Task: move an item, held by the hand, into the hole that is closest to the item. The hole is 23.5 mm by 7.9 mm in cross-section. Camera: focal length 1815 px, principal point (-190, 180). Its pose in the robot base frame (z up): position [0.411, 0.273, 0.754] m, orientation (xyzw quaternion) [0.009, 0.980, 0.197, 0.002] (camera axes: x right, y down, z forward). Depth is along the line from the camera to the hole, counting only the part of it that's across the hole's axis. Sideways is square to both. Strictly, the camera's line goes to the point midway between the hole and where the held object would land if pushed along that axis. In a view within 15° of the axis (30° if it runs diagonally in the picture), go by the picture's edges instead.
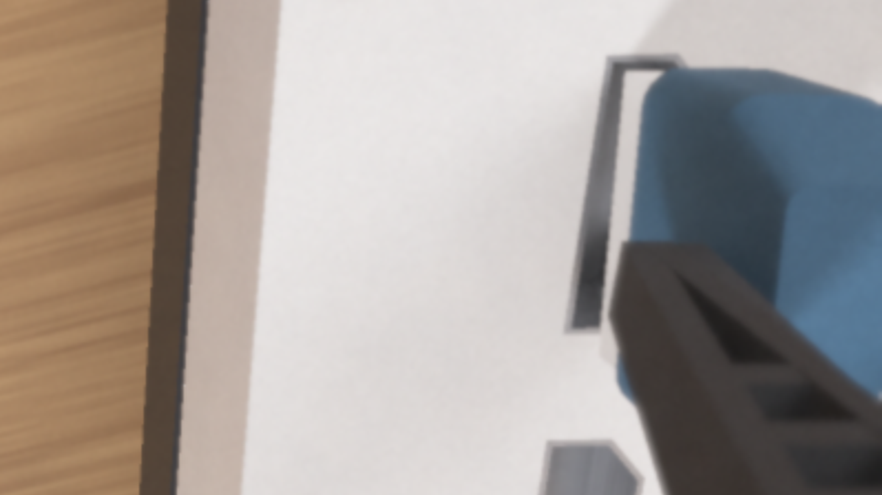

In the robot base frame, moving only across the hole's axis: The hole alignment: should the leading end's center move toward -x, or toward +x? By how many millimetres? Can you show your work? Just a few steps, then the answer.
Move toward the bottom of the picture ≈ 0.0 mm, along [0.67, 0.74, 0.00]
Move further from the camera ≈ 0.2 mm, along [-0.74, 0.67, 0.00]
x: 0.0 × 0.67 + 0.2 × -0.74 = -0.1 mm
=> -x, 0.1 mm
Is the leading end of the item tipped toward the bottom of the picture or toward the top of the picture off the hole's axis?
Down
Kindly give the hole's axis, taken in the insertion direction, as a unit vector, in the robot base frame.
[0.00, 0.00, -1.00]
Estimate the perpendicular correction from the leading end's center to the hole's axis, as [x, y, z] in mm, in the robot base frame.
[-0.2, 0.2, 0.0]
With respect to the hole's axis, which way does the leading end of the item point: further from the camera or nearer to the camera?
Further
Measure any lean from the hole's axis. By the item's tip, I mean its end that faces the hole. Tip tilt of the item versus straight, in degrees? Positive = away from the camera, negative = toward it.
+11°
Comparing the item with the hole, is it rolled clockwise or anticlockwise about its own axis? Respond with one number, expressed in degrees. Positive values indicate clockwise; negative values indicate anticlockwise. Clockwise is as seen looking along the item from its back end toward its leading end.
+1
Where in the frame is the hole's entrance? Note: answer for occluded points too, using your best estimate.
(639, 198)
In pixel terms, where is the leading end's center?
(658, 216)
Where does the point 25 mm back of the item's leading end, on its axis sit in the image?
(806, 296)
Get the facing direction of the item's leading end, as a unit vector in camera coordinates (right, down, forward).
[0.07, -0.19, 0.98]
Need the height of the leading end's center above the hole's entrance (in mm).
3.9 mm
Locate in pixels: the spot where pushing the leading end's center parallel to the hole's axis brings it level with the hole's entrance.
(637, 196)
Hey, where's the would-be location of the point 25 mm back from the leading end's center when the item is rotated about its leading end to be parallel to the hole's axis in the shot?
(822, 369)
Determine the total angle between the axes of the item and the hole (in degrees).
12°
